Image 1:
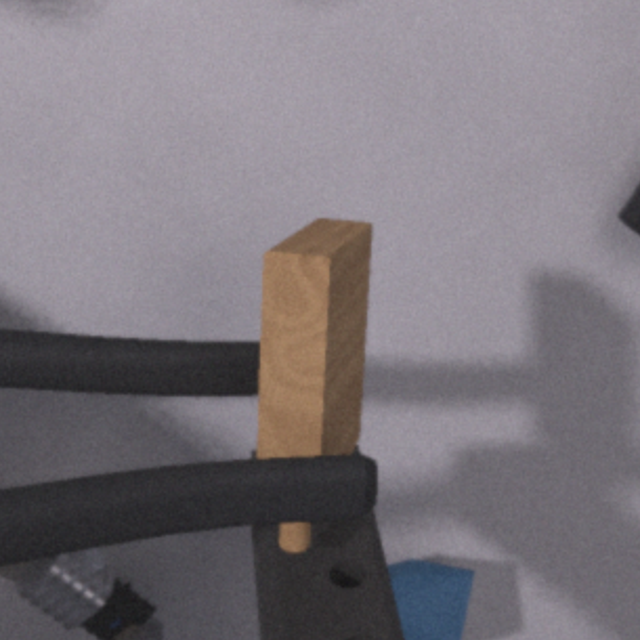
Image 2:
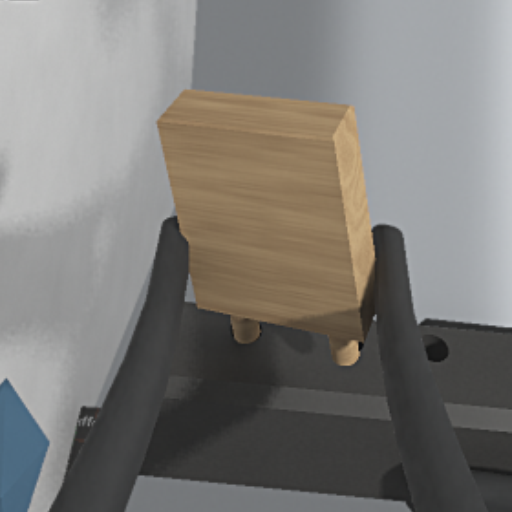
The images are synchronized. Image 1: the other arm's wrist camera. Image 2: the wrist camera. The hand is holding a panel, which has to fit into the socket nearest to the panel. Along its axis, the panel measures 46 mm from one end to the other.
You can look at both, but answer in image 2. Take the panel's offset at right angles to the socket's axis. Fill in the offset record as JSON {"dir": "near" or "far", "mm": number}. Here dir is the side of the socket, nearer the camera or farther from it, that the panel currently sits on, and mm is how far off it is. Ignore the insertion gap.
{"dir": "near", "mm": 4.9}
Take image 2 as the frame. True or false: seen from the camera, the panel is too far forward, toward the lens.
True
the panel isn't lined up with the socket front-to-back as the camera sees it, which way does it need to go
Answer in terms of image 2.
back, away from the camera
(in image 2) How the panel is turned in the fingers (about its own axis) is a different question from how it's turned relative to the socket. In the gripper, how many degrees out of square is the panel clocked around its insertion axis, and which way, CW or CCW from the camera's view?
21.0° CW
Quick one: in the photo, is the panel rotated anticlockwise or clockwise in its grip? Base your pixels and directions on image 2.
It's rotated clockwise in its grip.
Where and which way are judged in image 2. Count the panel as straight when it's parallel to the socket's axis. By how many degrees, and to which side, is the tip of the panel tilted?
14.4° to the right
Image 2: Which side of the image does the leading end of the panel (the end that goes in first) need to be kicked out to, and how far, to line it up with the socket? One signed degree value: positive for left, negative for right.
14.4°
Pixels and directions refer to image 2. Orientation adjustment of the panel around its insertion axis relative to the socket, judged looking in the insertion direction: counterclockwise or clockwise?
counterclockwise
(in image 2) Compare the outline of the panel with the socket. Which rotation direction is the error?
Clockwise
